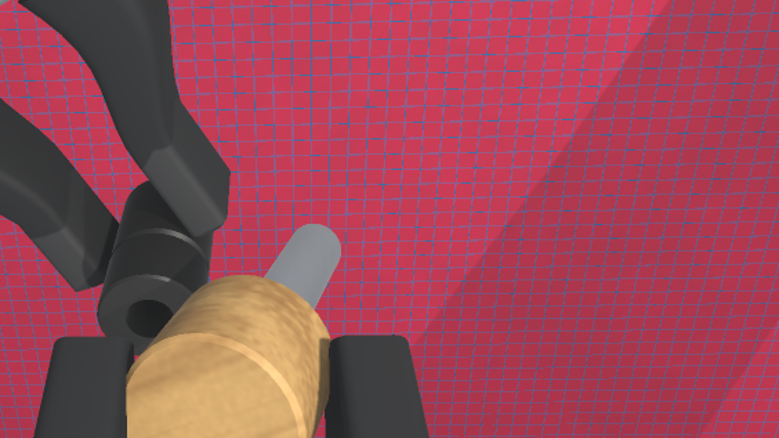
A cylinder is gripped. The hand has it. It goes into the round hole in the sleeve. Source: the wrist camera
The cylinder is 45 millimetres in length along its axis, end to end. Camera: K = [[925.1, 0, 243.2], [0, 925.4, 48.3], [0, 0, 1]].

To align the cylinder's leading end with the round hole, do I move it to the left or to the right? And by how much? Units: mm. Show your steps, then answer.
Tip at [317, 246], round hole at [149, 319]
Gap along the axis ≈ 11.6 mm
Pushed straight in, it lands at [314, 195]
Its miss has a component of 153.2 px to the right
Scale that way ≈ 6.73 px/mm
Offset = 153.2 / 6.73 = 22.8 mm
=> 22.8 mm left
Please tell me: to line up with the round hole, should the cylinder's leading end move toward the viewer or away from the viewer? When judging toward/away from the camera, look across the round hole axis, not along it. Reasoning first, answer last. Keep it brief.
Tip at [317, 246], round hole at [149, 319]
Gap along the axis ≈ 11.6 mm
Pushed straight in, it lands at [314, 195]
Its miss has a component of 136.7 px toward the viewer
Scale that way ≈ 5.41 px/mm
Offset = 136.7 / 5.41 = 25.3 mm
=> Away
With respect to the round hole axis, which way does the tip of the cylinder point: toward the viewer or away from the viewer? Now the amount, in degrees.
15° away
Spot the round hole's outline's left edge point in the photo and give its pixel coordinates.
[125, 316]
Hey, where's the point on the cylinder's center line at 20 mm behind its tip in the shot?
[279, 308]
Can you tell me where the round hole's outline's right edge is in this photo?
[174, 321]
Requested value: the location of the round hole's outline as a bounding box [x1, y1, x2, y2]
[125, 299, 174, 337]
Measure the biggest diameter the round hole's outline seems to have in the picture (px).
49
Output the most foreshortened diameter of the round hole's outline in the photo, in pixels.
38
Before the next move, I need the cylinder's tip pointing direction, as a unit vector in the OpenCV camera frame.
[0.28, -0.14, 0.95]
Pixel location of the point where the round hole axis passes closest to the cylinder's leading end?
[139, 374]
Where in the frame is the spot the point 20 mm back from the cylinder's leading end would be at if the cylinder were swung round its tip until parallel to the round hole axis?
[322, 356]
